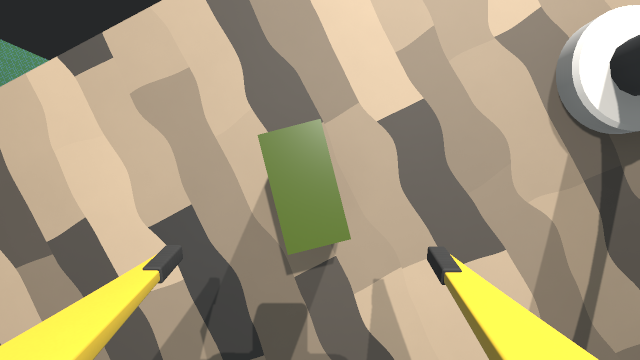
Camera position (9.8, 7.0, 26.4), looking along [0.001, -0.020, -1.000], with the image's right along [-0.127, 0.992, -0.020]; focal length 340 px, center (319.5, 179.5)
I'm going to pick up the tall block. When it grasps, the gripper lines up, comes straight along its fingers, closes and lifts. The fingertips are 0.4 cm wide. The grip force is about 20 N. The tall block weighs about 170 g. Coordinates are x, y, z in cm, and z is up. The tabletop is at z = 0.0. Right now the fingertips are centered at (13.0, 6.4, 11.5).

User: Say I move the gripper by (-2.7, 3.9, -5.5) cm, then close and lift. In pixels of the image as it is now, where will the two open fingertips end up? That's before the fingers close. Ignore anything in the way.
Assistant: (291, 197) and (470, 197)

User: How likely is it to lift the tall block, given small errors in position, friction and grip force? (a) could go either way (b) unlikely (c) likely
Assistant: b

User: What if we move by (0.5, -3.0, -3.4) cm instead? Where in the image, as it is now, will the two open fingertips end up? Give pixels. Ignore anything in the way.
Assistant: (154, 240) and (351, 241)

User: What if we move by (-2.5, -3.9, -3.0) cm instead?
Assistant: (140, 184) and (341, 184)

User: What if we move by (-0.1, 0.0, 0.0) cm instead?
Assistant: (183, 249) and (427, 250)

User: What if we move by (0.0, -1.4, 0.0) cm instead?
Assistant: (151, 247) and (394, 249)
